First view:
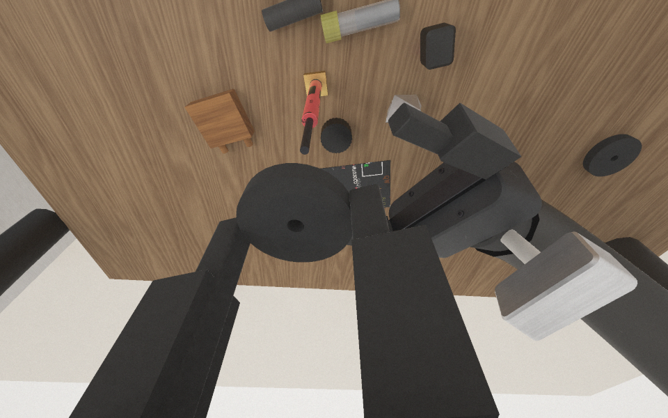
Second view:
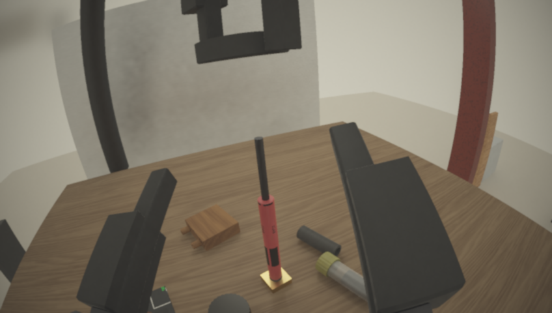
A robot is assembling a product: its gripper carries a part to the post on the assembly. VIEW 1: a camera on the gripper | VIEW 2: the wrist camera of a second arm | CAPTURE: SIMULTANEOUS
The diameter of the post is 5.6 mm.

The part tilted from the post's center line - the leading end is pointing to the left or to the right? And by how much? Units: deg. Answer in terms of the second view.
right, 1°
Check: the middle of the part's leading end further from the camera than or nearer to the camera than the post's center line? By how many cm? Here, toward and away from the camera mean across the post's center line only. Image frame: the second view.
nearer, 0.3 cm
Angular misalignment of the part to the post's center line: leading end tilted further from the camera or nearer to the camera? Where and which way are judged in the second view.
nearer
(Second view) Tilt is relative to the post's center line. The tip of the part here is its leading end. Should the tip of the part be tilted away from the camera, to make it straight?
Yes
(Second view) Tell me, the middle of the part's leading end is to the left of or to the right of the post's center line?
left
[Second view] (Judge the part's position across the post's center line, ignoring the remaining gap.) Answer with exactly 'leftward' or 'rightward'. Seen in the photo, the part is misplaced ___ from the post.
leftward
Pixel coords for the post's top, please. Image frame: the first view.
(304,150)
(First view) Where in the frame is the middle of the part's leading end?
(298,209)
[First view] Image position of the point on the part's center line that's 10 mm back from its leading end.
(295,224)
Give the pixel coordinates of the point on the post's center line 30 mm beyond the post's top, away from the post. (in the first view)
(299,178)
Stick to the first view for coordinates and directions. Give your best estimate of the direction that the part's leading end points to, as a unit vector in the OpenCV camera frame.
[0.04, -0.66, 0.75]
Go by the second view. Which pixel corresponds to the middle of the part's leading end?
(243,57)
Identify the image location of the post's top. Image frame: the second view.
(258,138)
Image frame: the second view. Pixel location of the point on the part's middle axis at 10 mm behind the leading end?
(240,39)
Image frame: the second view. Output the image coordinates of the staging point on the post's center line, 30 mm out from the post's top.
(253,90)
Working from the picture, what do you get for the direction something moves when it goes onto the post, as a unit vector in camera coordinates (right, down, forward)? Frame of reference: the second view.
[0.08, 0.90, 0.42]
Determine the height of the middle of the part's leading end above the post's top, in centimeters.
5.0 cm
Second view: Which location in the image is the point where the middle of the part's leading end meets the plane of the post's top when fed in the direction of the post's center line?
(252,140)
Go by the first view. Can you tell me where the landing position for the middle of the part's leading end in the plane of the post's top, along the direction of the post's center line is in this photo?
(307,157)
